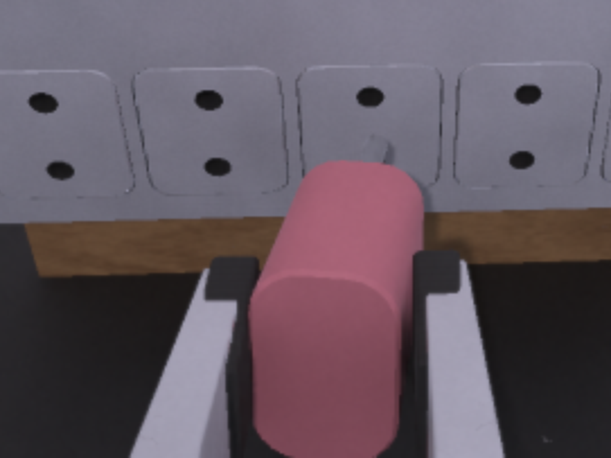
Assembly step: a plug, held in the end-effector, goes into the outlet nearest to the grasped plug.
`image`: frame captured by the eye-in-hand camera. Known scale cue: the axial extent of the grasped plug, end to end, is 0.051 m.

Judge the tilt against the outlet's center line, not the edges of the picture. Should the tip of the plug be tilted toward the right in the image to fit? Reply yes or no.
no
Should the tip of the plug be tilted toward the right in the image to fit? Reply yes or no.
no
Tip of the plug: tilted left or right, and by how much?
Right by 8°
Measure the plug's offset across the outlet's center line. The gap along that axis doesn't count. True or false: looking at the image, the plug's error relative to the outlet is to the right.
True
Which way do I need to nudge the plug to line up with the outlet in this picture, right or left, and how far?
Left, 1.2 mm
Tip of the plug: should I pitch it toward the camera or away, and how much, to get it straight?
Toward, 18°
